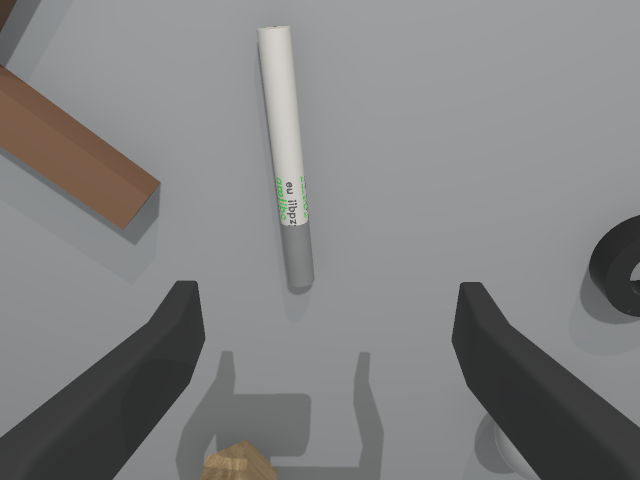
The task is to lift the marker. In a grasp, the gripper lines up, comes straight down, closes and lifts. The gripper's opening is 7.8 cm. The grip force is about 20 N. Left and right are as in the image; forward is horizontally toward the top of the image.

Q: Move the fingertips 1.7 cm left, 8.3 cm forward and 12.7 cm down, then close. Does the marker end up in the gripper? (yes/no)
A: no

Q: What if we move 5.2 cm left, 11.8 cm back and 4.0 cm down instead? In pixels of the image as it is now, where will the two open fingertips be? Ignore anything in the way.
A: (144, 454) and (300, 456)

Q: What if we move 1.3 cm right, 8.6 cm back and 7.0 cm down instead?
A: (276, 365) and (427, 367)
